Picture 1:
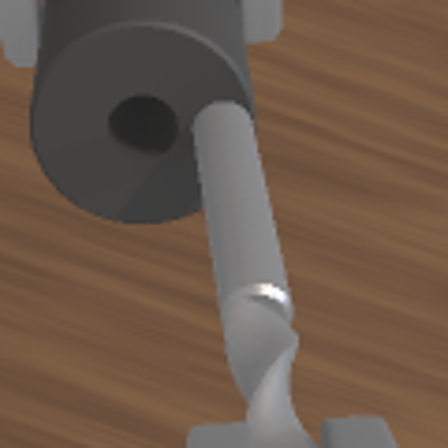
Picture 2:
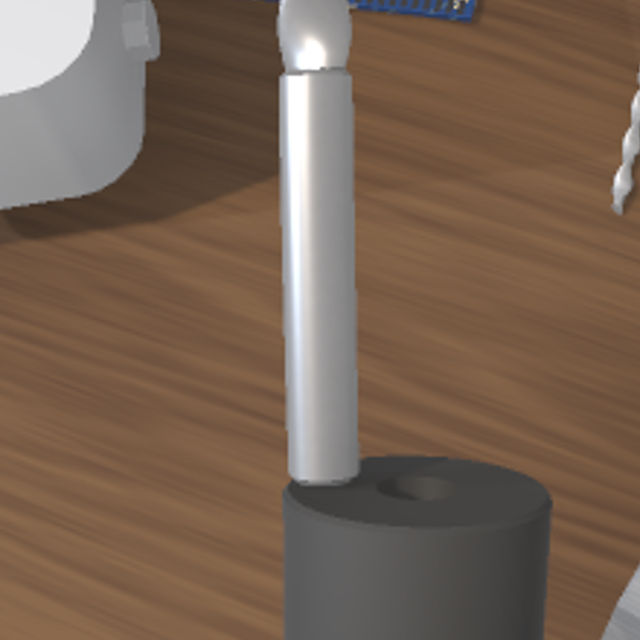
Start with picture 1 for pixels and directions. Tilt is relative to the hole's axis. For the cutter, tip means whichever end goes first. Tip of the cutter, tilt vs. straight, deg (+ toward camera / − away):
2°
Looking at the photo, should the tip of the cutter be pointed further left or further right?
It should be pointed further right.
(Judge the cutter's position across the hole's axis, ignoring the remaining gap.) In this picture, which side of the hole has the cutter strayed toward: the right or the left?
It has strayed toward the right.
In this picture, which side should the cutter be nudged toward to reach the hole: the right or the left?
It should be nudged toward the left.
